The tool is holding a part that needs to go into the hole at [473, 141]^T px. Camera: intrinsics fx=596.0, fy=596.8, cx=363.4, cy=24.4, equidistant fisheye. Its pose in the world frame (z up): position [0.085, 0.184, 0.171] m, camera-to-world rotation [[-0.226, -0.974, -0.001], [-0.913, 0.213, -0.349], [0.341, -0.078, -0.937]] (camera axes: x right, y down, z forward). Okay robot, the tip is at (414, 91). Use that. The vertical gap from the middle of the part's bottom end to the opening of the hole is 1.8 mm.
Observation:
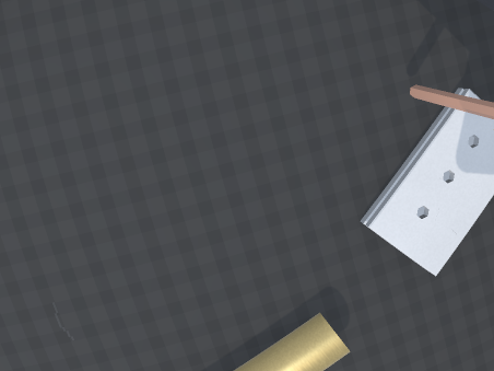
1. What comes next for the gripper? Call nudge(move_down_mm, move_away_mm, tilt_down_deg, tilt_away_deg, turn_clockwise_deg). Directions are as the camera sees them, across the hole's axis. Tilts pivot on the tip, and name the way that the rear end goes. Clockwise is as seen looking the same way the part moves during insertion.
nudge(12.9, 23.6, -5, -3, 4)
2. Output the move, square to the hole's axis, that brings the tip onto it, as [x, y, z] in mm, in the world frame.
[-21.0, -16.8, 0.0]
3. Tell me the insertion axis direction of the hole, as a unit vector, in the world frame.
[0.00, 0.00, -1.00]
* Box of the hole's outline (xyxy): [468, 134, 479, 147]
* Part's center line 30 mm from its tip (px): (468, 104)
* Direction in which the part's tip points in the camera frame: [-0.38, -0.02, 0.93]
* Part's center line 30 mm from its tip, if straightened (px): (464, 93)
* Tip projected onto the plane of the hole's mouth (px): (412, 91)
